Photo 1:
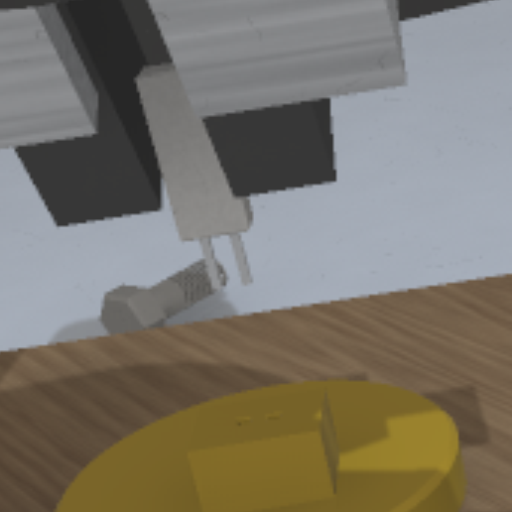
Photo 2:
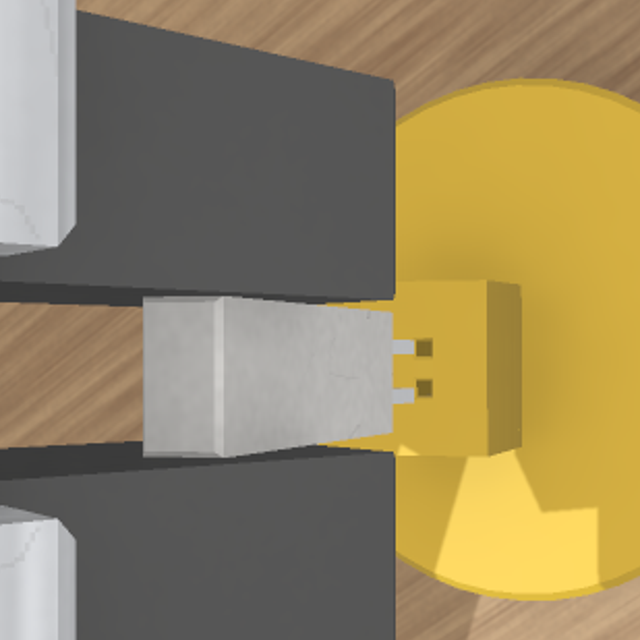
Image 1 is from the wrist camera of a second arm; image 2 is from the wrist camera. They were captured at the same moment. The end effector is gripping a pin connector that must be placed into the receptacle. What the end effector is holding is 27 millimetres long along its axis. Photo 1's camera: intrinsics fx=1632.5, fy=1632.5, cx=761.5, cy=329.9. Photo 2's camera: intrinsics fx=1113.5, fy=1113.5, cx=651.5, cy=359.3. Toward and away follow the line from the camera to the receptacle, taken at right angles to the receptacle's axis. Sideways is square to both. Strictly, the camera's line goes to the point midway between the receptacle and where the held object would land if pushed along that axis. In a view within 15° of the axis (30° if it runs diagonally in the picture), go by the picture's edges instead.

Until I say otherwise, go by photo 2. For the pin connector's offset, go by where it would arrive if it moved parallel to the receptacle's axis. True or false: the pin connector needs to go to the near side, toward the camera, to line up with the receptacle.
False
